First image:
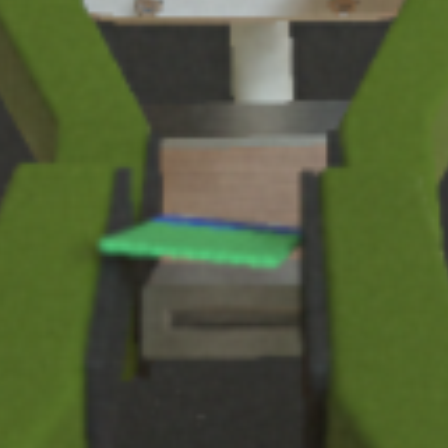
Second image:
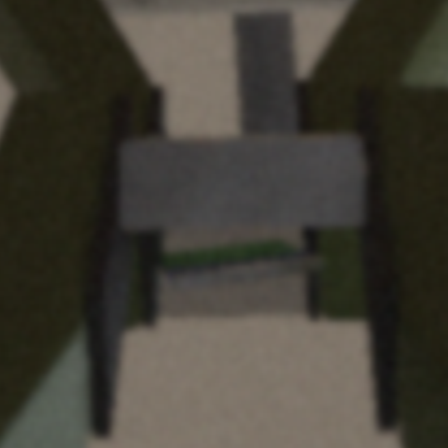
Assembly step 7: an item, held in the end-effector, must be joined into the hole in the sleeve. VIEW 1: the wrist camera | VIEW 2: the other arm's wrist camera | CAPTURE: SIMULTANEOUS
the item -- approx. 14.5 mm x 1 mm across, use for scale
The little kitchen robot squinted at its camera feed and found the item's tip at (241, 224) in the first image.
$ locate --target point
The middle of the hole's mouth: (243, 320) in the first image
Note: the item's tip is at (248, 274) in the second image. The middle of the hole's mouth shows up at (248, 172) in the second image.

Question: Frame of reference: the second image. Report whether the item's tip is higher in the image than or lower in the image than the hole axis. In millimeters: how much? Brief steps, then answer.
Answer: Tip at (248, 274), hole at (248, 172)
Gap along the axis ≈ 1.0 mm
Pushed straight in, it lands at (248, 275)
Its miss has a component of 103.1 px down in the image
Scale that way ≈ 11.35 px/mm
Offset = 103.1 / 11.35 = 9.1 mm
Answer: Lower, 9.1 mm
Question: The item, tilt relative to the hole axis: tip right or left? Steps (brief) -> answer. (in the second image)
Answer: Tip at (248, 274)
30 mm back along its center line: (222, 250)
If it were straight, that would be at (254, 249)
The difference has a component of 32.0 px left
At about 8.71 px/mm, that's 32.0 / 8.71 = 3.7 mm
Its rear end leans asin(3.7 / 30) = 7° that way, so its tip points right
Answer: Right
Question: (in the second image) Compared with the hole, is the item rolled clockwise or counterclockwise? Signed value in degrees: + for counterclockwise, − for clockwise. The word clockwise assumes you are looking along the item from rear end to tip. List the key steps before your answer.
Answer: Across its tip, its midline runs from (173, 284) to (322, 265)
Matched to the hole, that would run from (173, 277) to (323, 272)
So it's rolled about 5° clockwise
Answer: -5
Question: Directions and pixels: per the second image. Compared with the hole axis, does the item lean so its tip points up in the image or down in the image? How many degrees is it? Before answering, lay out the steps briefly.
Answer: Tip at (248, 274)
30 mm back along its center line: (222, 250)
If it were straight, that would be at (254, 249)
The difference has a component of 1.8 px down in the image
At about 9.61 px/mm, that's 1.8 / 9.61 = 0.2 mm
Its rear end leans asin(0.2 / 30) = 0° that way
Answer: 0°
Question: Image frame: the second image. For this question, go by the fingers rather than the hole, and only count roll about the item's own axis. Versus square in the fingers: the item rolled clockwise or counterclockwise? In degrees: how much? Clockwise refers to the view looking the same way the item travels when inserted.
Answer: Clockwise, 4°
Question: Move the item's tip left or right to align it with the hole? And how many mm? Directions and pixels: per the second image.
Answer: Left, 0.1 mm
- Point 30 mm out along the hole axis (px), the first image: (240, 371)
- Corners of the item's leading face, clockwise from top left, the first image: (171, 212), (312, 226), (311, 236), (171, 222)
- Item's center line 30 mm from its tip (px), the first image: (194, 250)
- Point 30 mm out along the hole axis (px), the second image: (253, 163)
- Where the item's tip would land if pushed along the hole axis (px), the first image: (241, 223)
